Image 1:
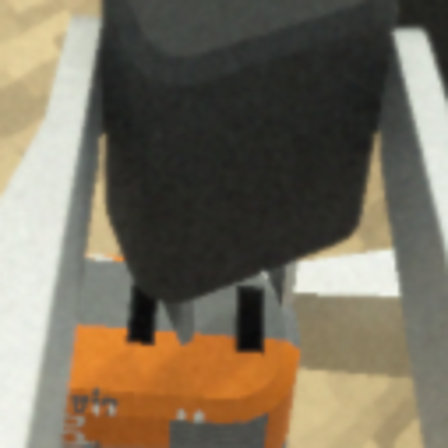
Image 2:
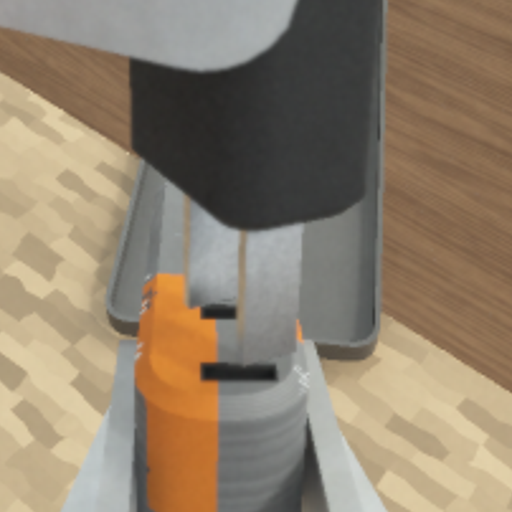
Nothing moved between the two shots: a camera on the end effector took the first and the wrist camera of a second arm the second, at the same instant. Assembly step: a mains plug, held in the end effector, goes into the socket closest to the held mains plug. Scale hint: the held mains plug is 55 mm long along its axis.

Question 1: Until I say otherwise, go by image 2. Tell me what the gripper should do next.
Roll the mains plug 26° clockwise, as seen from its rear end. Move the mains plug 3.4 mm to the far side. Then slide it straight in.
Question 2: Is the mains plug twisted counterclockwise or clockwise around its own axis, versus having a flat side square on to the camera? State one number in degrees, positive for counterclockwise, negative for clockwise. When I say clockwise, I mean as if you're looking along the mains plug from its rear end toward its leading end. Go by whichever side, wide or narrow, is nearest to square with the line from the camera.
29
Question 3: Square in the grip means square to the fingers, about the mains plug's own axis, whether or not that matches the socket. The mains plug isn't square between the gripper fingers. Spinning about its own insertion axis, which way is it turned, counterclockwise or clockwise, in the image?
counterclockwise
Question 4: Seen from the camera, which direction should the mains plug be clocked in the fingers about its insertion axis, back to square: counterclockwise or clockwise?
clockwise
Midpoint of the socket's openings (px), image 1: (196, 314)
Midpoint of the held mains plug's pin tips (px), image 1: (226, 301)
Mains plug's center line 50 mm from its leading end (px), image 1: (248, 13)
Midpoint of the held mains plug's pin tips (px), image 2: (237, 329)
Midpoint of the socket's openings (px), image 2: (236, 340)
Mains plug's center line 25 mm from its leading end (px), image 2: (242, 111)
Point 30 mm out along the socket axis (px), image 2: (242, 87)
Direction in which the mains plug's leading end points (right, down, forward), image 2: [0.00, 0.94, 0.34]
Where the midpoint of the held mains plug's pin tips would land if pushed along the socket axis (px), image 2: (236, 357)
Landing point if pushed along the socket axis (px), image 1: (225, 318)
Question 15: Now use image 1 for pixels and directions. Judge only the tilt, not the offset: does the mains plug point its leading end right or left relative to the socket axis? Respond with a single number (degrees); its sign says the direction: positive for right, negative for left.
0
